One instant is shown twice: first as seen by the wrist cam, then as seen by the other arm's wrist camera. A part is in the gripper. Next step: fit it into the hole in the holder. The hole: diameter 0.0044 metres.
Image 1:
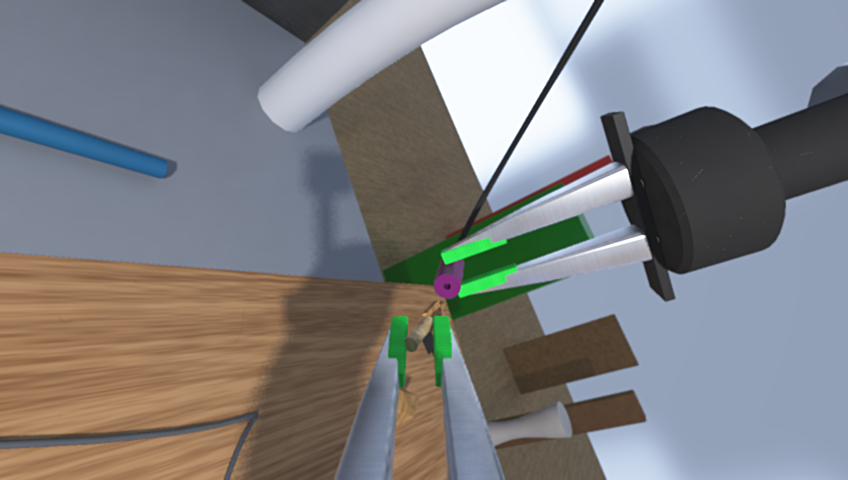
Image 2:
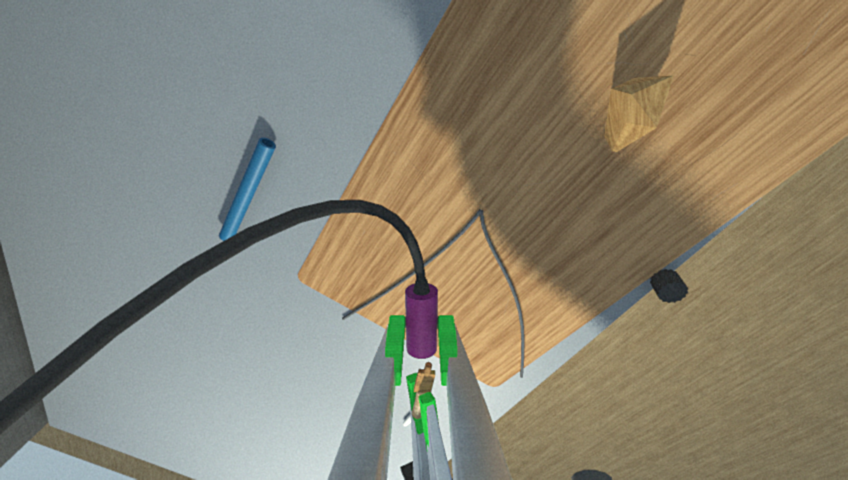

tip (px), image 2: (428, 364)
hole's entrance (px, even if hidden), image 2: (421, 348)
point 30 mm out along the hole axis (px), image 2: (421, 390)
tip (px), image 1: (442, 304)
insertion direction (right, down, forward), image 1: [0.16, -0.31, 0.94]

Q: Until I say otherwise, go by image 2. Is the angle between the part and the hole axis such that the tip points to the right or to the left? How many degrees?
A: 9° right

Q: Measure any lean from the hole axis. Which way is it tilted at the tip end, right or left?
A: right

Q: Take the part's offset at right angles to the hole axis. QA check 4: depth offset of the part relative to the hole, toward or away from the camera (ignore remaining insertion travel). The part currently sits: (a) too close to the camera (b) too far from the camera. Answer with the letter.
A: b

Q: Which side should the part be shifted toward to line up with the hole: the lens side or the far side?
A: the lens side
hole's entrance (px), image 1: (447, 286)
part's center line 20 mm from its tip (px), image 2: (423, 386)

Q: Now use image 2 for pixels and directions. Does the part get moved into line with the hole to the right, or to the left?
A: left

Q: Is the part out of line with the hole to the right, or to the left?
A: right

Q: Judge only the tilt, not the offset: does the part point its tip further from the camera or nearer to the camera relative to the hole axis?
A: nearer

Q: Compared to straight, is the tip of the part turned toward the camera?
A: Yes
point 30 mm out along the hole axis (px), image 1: (441, 311)
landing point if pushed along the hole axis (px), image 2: (428, 345)
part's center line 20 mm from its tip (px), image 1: (430, 319)
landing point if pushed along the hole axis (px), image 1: (444, 293)

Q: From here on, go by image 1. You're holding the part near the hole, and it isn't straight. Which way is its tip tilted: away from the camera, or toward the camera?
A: away

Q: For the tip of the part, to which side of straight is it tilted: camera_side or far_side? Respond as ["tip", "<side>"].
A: ["tip", "far_side"]

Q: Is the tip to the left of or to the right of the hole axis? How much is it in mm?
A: 0 mm

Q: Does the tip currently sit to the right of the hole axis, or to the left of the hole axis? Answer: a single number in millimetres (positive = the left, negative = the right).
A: 0
